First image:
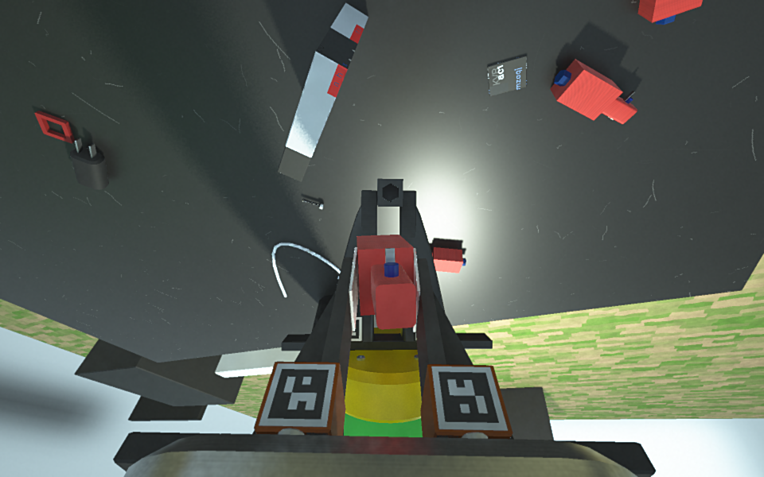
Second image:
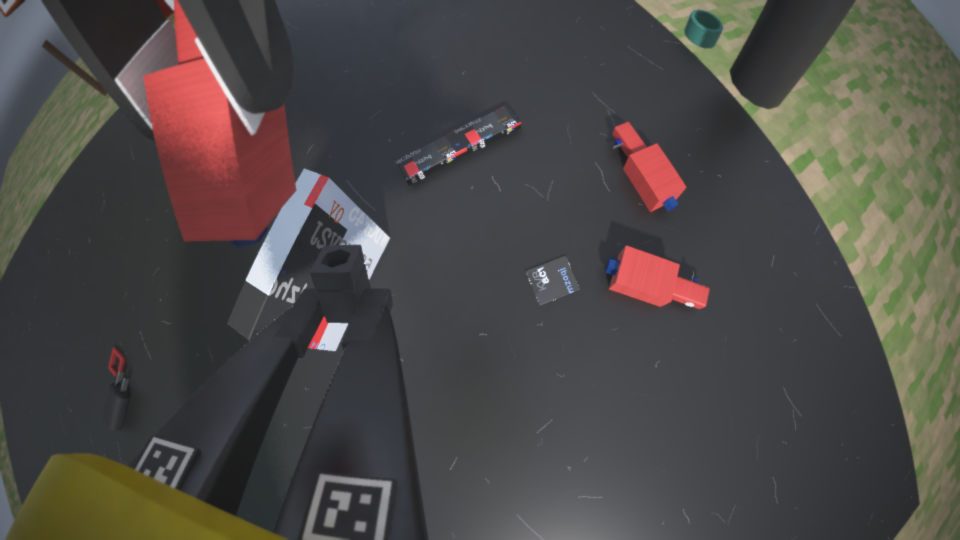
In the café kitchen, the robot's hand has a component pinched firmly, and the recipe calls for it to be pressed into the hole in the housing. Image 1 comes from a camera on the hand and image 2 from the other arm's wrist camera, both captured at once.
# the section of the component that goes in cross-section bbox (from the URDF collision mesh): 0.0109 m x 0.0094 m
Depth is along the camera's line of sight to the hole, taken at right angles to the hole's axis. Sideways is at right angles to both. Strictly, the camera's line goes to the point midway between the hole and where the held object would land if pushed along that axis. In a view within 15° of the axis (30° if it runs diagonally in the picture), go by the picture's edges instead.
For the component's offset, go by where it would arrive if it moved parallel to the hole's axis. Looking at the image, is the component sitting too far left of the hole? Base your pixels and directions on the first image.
Yes
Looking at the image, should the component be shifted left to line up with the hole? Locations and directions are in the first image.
No
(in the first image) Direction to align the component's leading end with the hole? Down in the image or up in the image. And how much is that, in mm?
Up, 31.8 mm
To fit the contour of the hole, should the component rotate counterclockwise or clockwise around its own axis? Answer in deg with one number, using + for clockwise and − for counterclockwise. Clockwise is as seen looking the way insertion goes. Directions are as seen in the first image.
+2
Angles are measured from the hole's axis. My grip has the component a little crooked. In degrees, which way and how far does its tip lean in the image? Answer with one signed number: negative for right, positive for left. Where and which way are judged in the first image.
3°
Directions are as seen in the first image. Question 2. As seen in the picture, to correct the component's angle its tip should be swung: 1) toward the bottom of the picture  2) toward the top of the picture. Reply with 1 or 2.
2
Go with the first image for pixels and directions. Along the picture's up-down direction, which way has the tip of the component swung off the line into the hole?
Downward
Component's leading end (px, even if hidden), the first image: (377, 257)
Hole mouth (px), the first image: (390, 192)
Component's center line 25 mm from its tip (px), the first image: (382, 269)
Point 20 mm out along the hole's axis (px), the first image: (392, 194)
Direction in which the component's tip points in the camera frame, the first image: [-0.09, -0.14, 0.99]
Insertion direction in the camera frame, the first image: [-0.04, -0.18, 0.98]
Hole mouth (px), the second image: (335, 258)
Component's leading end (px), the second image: (248, 236)
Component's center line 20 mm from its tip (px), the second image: (230, 161)
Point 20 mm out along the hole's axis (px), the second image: (323, 207)
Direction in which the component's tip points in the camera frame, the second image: [-0.05, 0.82, 0.57]
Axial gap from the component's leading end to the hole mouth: 29.7 mm
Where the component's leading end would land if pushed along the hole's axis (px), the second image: (283, 322)
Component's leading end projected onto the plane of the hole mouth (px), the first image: (376, 246)
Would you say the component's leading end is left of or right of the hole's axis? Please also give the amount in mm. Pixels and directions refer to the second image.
Left, 23.2 mm
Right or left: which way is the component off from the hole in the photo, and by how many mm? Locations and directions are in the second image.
Left, 23.2 mm
